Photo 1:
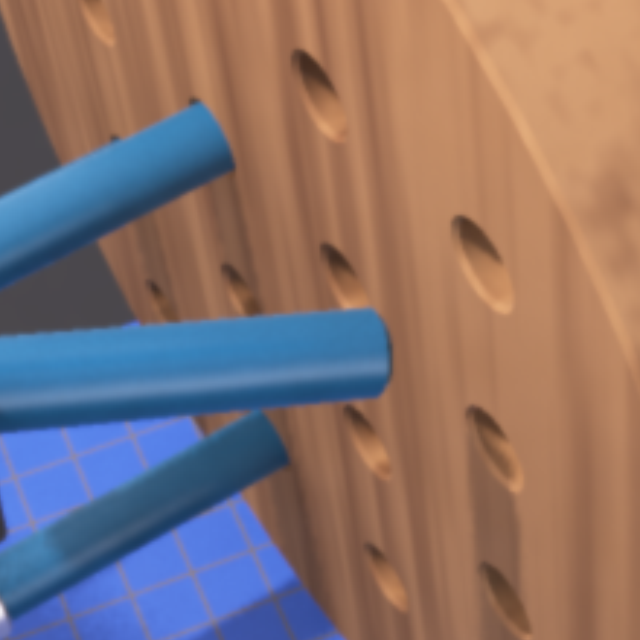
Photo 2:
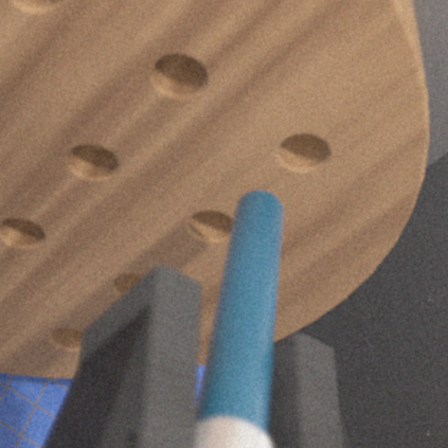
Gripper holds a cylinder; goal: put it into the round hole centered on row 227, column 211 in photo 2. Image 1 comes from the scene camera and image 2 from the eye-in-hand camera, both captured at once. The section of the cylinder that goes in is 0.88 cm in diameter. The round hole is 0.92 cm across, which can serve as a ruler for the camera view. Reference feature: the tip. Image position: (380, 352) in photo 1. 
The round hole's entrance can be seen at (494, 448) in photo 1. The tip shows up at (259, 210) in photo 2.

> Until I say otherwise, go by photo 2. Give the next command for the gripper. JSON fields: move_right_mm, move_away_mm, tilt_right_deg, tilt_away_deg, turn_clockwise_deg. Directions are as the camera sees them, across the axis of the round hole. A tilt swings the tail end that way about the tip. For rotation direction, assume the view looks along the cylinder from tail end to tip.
{"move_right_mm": -9.1, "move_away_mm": 18.3, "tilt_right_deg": 3, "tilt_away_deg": 23, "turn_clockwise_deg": 0}
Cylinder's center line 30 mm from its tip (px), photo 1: (72, 379)
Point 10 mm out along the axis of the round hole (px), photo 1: (415, 495)
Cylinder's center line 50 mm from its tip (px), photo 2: (236, 381)
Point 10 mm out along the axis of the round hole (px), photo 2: (207, 266)
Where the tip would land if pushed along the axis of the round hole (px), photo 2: (261, 169)
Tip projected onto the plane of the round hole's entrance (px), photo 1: (467, 303)
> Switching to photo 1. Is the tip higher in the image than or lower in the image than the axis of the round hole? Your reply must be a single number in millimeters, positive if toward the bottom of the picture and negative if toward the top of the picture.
-14.1
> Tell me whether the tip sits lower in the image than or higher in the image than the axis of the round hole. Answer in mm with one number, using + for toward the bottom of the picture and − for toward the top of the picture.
-14.1
